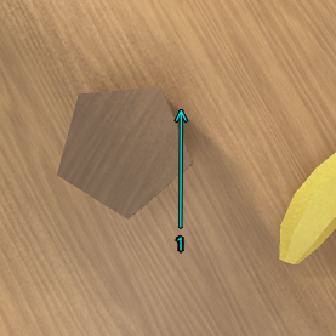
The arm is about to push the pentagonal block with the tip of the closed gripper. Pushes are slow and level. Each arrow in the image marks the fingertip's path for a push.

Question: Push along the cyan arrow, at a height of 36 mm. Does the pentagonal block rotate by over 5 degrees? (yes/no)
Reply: yes
